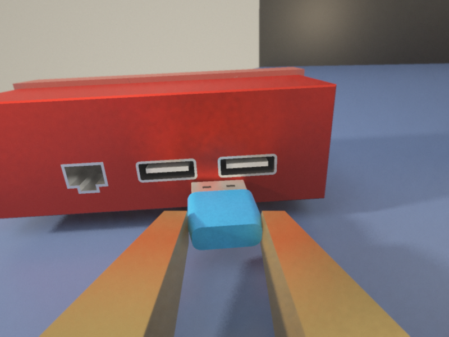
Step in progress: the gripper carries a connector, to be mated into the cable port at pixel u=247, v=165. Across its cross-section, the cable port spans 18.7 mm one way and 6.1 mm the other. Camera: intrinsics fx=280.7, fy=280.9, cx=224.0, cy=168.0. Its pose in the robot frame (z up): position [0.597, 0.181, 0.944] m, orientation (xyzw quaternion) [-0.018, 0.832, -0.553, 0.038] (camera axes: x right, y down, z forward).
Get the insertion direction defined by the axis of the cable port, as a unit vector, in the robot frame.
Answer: [0.12, -0.99, 0.00]
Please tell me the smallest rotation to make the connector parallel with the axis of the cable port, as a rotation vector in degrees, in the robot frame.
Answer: [3, 0, -4]
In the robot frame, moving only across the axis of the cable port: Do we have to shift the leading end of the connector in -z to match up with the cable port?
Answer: No
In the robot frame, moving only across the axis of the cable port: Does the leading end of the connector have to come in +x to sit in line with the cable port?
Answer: No
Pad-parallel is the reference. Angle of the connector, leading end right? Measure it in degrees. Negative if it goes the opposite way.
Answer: -7
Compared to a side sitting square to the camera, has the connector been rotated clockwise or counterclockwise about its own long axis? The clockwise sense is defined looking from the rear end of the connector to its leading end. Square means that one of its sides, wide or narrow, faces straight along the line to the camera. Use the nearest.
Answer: Clockwise
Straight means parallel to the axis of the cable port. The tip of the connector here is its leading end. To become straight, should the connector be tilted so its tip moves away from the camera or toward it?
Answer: It should be tilted so its tip moves away from the camera.
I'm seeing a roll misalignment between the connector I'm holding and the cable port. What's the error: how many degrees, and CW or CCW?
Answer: 3° CW
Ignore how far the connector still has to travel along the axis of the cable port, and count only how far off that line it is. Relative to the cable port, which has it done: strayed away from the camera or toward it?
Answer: away
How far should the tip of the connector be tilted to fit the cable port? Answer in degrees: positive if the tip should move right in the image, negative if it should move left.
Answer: +3°
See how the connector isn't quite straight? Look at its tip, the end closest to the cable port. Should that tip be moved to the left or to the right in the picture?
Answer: Right
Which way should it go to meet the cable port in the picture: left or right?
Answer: Right
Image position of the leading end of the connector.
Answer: [217, 187]
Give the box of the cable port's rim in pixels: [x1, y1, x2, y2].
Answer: [220, 156, 274, 175]
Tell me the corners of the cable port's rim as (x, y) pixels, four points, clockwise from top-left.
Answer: [220, 159], [274, 156], [274, 172], [220, 175]
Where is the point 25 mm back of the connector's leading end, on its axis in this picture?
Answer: [226, 232]
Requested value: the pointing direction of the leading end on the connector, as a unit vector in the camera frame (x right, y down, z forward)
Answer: [-0.12, -0.42, 0.90]
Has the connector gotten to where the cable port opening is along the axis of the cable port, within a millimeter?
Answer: Yes
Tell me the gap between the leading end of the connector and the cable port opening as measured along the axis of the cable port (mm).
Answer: 0.9 mm
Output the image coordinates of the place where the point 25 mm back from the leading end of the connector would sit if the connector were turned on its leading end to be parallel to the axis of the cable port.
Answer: [220, 229]
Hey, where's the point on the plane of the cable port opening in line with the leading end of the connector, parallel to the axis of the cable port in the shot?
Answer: [217, 186]
